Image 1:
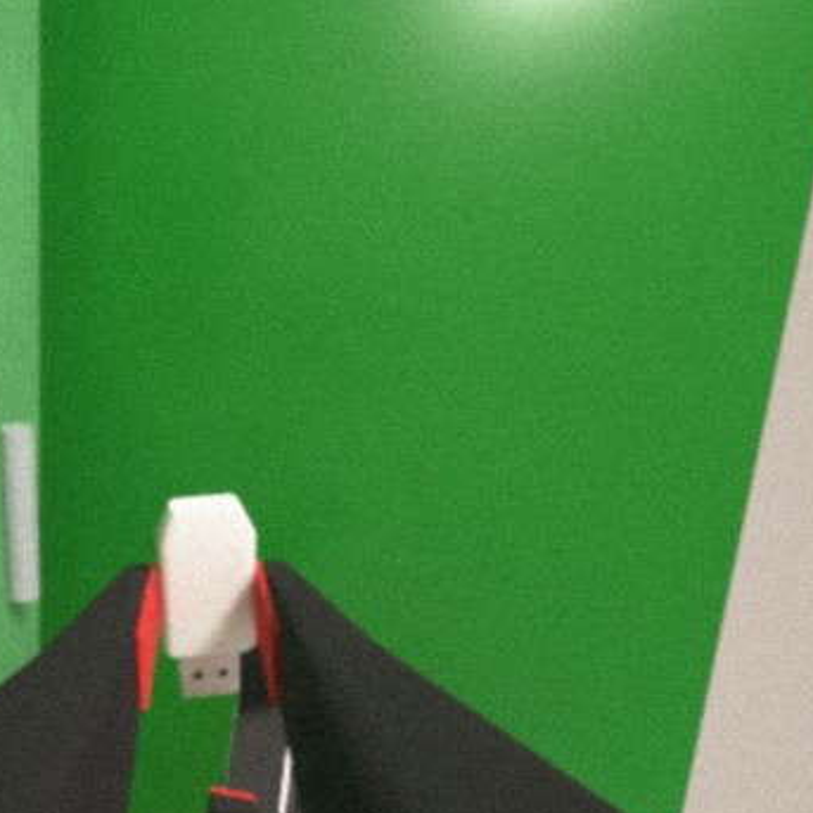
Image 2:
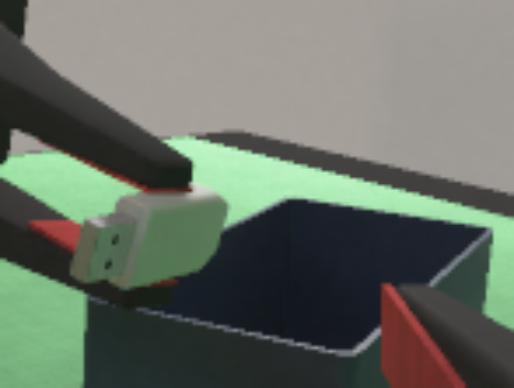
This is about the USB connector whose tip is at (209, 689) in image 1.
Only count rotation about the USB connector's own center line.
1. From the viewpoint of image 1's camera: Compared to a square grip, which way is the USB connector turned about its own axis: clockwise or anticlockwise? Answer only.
anticlockwise

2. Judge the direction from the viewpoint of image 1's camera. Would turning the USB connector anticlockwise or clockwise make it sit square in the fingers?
clockwise
